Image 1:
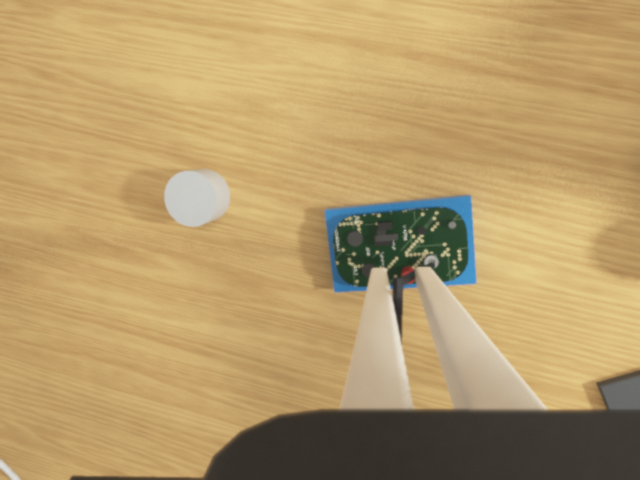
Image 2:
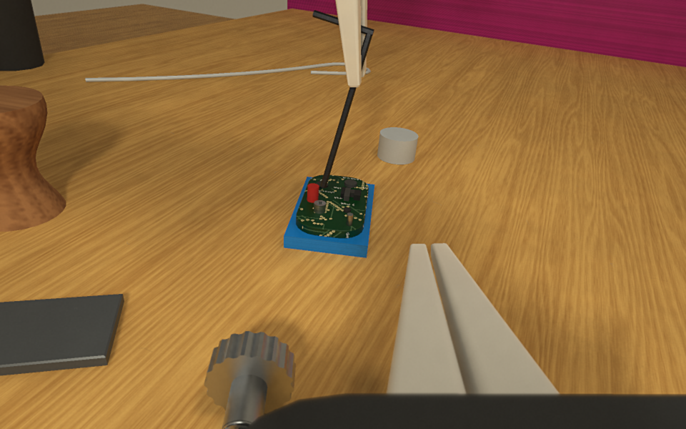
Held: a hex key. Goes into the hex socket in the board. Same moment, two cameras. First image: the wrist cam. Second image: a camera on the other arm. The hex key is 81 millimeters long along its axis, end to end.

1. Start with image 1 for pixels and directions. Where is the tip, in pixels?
(431, 265)
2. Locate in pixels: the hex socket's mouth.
(431, 262)
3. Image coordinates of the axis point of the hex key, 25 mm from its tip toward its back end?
(424, 269)
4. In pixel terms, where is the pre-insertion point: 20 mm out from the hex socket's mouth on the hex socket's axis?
(433, 273)
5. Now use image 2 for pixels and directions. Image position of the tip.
(323, 186)
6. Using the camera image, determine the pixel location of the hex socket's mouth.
(320, 202)
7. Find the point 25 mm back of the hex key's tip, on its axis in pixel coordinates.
(336, 142)
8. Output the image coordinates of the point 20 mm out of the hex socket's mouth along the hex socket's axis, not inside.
(322, 169)
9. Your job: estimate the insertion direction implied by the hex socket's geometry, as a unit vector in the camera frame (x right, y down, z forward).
[-0.08, 0.86, 0.50]
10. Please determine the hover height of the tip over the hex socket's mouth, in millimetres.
9.8
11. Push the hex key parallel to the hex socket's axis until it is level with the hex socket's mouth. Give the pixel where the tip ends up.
(321, 203)
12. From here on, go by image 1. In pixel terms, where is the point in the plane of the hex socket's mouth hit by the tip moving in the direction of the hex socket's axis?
(430, 260)
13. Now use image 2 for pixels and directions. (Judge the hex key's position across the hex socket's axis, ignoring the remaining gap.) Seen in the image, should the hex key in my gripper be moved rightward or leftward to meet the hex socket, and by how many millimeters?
Leftward, 1.0 mm
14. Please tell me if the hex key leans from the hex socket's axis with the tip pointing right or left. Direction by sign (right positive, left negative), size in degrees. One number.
-13
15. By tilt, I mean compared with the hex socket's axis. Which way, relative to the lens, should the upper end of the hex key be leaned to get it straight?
Toward the lens
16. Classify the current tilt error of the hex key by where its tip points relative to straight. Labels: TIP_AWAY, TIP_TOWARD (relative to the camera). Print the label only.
TIP_TOWARD
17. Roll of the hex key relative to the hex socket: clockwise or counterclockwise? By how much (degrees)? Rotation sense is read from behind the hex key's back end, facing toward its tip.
Unclear from this view: somewhere between 36° clockwise and 0°. A closer look or another angle would help.
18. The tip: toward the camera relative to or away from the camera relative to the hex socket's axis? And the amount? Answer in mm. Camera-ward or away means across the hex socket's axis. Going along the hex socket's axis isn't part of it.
0.1 mm away
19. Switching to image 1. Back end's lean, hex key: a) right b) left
b
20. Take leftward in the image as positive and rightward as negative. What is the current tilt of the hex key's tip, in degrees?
-10°
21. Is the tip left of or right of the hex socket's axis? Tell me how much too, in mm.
0.3 mm left
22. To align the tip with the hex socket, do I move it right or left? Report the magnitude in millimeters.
0.3 mm right
